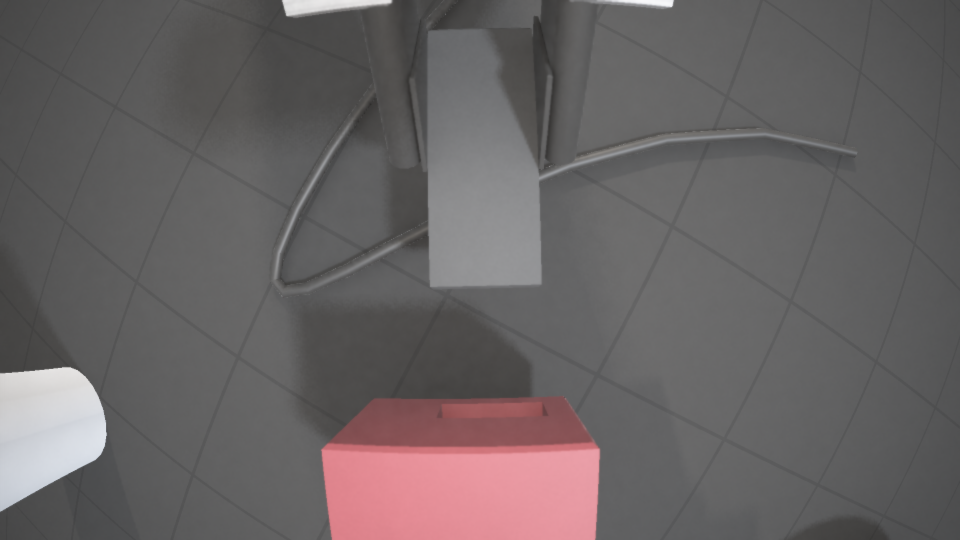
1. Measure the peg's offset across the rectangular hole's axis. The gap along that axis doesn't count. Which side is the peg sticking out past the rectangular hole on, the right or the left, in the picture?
left

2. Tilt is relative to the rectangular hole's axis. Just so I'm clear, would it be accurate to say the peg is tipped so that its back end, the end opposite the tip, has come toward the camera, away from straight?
Yes
